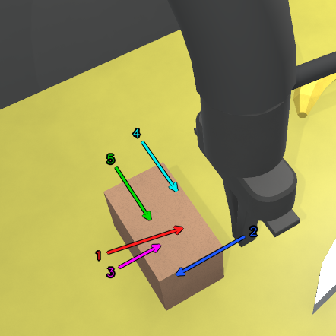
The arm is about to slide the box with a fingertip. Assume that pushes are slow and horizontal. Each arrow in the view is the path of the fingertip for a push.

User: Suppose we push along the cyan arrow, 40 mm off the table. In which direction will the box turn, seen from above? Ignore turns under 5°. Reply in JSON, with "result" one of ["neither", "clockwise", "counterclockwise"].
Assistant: {"result": "clockwise"}
